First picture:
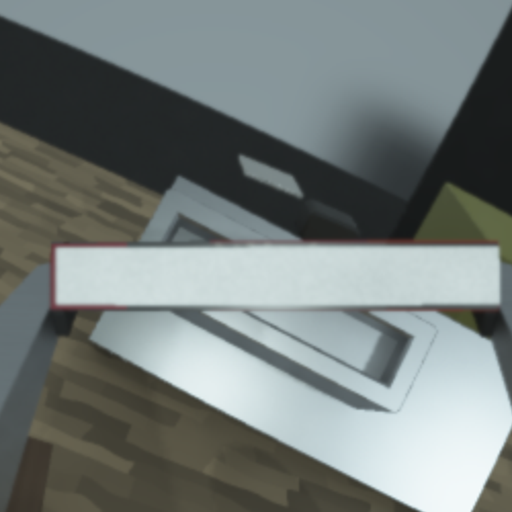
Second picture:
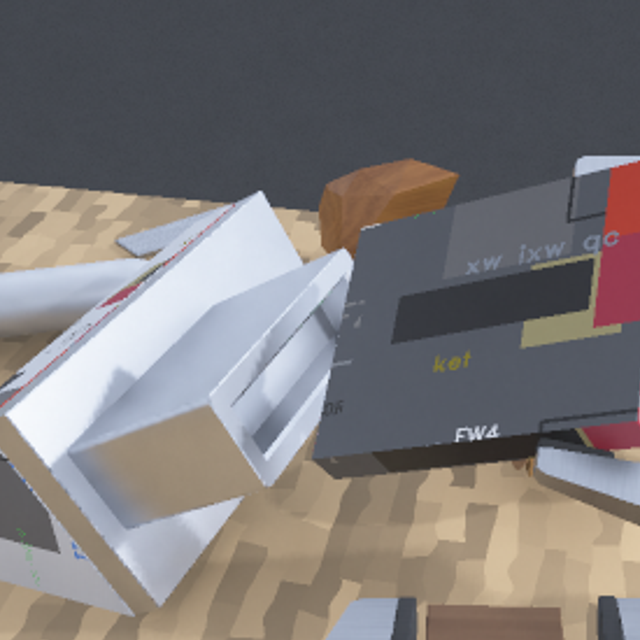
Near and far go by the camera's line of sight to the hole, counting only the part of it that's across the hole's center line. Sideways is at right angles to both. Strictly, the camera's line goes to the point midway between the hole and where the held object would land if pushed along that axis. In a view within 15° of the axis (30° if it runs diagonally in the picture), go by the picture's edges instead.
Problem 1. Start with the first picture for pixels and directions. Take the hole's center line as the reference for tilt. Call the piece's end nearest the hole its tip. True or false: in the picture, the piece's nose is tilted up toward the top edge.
True

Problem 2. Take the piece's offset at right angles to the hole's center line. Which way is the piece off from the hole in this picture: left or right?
left

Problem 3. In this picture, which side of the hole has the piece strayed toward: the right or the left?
It has strayed toward the left.

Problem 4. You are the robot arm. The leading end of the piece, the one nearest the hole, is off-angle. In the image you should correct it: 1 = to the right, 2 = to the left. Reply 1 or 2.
2

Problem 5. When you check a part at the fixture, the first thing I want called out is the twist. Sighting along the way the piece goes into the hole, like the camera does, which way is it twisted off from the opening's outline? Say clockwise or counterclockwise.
counterclockwise

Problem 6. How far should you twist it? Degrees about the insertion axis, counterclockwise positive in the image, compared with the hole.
-28

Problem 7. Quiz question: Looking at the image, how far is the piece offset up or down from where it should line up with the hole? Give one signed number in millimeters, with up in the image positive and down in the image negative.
+1.8 mm
